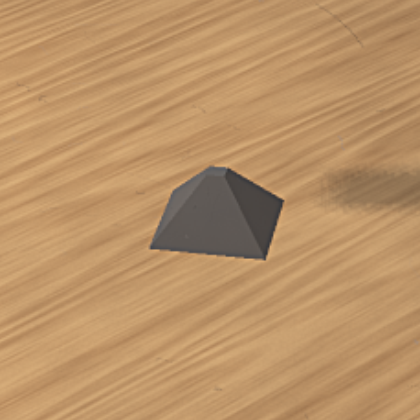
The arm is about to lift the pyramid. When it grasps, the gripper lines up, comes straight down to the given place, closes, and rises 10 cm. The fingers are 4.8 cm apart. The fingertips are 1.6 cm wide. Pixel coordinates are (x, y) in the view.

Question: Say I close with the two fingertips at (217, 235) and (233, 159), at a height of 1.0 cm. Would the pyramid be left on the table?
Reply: Yes
